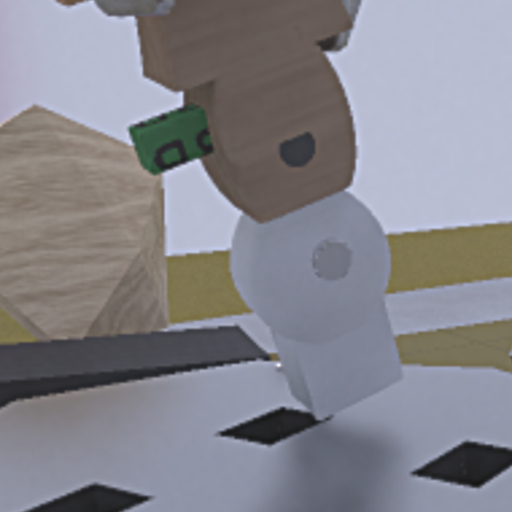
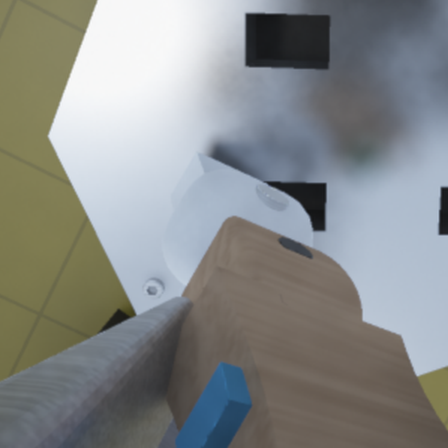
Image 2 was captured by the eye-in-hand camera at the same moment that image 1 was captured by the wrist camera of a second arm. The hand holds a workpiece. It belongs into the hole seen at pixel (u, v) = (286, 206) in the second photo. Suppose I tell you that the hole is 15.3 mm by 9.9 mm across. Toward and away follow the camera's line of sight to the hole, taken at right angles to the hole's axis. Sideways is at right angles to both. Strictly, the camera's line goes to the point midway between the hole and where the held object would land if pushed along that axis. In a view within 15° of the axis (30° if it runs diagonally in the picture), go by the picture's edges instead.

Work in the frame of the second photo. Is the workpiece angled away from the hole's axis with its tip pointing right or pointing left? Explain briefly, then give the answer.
Tip at x=219, y=188
50 mm back along its center line: x=283, y=344
If it were straight, that would be at x=106, y=348
The difference has a component of 155.8 px right
At about 9.28 px/mm, that's 155.8 / 9.28 = 16.8 mm
Its rear end leans asin(16.8 / 50) = 20° that way, so its tip points left
Final answer: left
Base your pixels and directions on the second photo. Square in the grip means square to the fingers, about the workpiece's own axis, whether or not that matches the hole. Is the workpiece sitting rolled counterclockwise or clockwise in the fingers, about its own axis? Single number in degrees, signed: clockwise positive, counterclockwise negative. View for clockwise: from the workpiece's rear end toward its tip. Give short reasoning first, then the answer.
Across its tip, its midline runs from x=207, y=208 to x=231, y=167
Square in the fingers, that would run from x=219, y=210 to x=218, y=165
So it's rolled about 31° clockwise
Final answer: 31
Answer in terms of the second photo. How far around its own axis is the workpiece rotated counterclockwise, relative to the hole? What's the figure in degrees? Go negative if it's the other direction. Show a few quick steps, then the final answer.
Across its tip, its midline runs from x=207, y=208 to x=231, y=167
Matched to the hole, that would run from x=219, y=210 to x=219, y=165
So it's rolled about 30° clockwise
Final answer: -30
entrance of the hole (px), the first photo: x=276, y=425
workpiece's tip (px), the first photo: x=348, y=388
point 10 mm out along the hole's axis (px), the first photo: x=273, y=357
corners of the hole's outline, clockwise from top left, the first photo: x=213, y=434, x=281, y=406, x=335, y=416, x=270, y=445
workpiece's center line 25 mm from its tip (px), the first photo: x=304, y=241
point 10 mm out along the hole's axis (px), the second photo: x=278, y=227
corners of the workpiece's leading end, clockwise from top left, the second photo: x=197, y=152, x=263, y=182, x=240, y=222, x=172, y=194
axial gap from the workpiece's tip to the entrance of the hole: 3.1 mm
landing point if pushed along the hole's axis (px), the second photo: x=223, y=182
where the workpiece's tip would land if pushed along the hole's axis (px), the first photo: x=348, y=408
